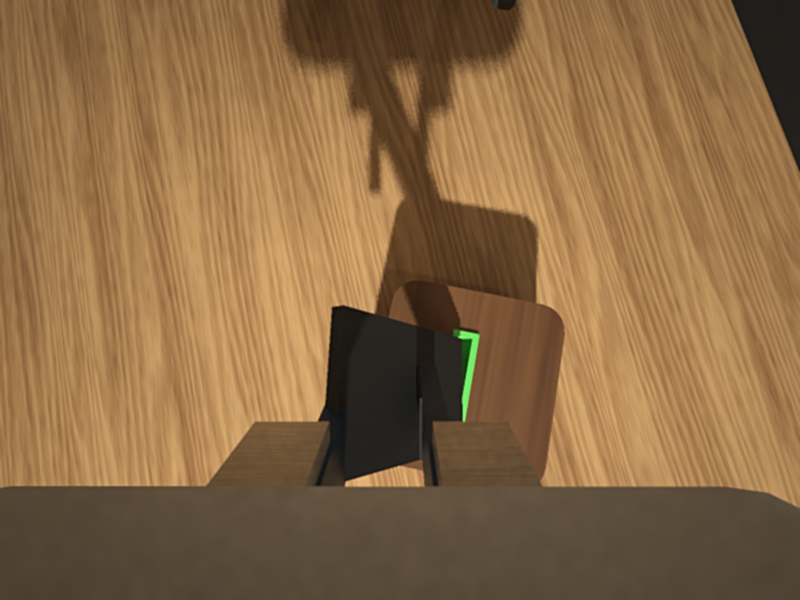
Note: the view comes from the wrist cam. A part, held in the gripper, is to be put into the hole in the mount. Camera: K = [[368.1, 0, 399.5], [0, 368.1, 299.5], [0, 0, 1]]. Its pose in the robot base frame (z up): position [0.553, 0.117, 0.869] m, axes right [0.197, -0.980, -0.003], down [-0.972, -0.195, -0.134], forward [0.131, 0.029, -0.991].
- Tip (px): (457, 390)
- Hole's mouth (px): (456, 389)
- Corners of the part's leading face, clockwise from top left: (452, 338), (462, 338), (463, 447), (453, 446)
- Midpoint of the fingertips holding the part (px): (389, 391)
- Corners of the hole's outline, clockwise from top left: (458, 335), (472, 338), (454, 444), (439, 441)
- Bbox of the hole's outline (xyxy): [439, 335, 472, 444]
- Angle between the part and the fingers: 40.8°
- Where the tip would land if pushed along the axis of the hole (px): (456, 389)
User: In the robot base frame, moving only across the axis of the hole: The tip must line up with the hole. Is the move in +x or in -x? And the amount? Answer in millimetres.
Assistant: 0 mm
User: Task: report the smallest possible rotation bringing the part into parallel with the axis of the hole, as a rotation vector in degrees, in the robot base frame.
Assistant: [34, 1, 0]
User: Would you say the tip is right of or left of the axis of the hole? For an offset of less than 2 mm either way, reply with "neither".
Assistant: neither
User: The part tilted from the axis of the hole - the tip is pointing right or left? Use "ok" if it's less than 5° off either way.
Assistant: Right
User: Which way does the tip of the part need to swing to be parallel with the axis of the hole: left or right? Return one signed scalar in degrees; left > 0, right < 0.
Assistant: 33.5
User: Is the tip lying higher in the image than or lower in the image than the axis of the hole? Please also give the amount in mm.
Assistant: 0 mm
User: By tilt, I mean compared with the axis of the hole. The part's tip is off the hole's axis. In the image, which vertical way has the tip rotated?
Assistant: Down
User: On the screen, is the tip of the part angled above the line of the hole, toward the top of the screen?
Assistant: No
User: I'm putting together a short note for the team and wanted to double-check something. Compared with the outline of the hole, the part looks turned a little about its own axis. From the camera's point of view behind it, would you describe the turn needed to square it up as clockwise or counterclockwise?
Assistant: Clockwise
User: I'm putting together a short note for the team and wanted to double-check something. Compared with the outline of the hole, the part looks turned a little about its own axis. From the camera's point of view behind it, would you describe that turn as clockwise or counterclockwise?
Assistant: Counterclockwise
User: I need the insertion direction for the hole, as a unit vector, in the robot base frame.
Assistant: [0.00, 0.00, -1.00]
